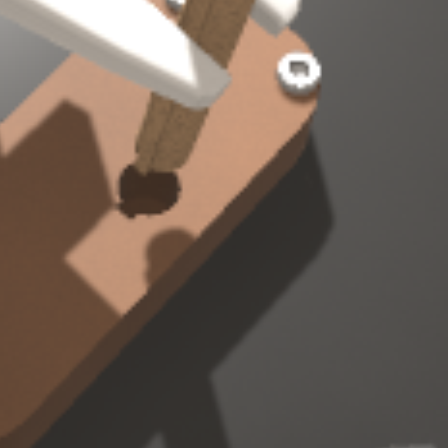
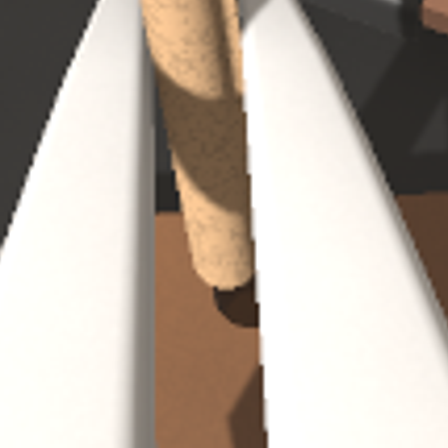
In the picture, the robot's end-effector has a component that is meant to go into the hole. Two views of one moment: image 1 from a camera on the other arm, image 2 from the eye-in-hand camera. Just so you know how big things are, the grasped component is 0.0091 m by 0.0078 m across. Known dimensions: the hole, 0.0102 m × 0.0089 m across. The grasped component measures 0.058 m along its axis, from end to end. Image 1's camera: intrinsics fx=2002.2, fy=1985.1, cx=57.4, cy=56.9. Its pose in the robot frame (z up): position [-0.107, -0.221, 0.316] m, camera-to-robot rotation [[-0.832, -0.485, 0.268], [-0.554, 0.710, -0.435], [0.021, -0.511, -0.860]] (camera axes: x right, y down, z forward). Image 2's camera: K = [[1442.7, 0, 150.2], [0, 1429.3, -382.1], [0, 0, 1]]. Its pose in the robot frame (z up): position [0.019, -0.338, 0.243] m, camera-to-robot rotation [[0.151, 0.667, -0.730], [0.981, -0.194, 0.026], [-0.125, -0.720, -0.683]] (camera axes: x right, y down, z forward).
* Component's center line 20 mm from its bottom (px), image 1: (187, 84)
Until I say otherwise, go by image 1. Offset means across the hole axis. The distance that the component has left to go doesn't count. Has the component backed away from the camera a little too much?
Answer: Yes
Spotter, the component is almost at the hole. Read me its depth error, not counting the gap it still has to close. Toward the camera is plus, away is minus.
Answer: -1.5 mm
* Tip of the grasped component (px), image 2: (226, 255)
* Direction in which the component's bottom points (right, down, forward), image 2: [0.12, 0.79, 0.59]
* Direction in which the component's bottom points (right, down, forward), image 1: [-0.11, 0.44, 0.89]
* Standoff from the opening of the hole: 9.9 mm
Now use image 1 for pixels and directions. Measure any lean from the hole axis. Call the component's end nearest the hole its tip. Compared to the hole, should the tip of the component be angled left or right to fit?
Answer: Right.
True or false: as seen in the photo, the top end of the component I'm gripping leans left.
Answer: False
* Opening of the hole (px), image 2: (249, 289)
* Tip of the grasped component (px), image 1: (163, 146)
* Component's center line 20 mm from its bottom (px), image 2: (209, 157)
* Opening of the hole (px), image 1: (149, 187)
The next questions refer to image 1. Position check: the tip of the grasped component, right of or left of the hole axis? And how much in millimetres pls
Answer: 1.2 mm right
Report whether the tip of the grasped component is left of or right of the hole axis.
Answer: Right
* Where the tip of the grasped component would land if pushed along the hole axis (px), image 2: (233, 289)
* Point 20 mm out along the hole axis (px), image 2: (235, 217)
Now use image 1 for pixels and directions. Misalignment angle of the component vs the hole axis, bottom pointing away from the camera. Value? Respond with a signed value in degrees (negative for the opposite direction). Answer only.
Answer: 3.7
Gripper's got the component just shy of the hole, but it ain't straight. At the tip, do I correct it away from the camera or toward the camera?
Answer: Toward
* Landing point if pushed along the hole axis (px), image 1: (158, 178)
